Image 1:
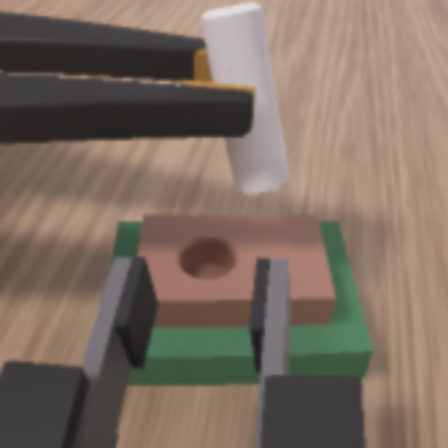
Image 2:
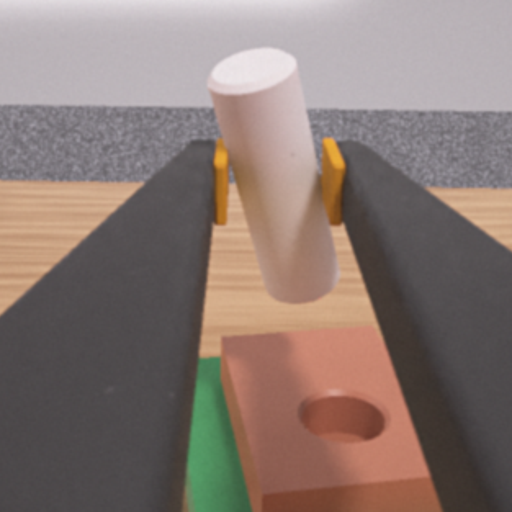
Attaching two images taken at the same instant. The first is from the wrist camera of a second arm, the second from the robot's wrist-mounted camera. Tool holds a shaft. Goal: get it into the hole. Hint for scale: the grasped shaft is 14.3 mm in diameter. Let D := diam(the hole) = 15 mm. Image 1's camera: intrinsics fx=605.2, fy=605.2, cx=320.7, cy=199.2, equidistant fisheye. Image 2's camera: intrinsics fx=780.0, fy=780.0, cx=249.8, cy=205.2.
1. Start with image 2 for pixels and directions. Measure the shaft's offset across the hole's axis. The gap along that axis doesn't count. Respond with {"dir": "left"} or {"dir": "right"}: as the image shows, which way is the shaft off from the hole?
{"dir": "left"}
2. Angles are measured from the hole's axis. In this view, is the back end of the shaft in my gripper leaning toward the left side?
Yes
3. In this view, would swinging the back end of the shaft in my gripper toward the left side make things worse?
Yes
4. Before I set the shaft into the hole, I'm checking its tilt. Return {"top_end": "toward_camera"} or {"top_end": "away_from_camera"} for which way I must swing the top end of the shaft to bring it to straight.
{"top_end": "away_from_camera"}
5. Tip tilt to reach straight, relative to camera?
16° toward the camera.
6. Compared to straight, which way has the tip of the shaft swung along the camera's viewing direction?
Away from the camera
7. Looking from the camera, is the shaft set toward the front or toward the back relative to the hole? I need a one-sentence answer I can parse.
It is set toward the back.
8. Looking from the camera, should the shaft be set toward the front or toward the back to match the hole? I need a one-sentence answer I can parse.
It should be set toward the front.
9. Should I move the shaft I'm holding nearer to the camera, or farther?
I should move it nearer.
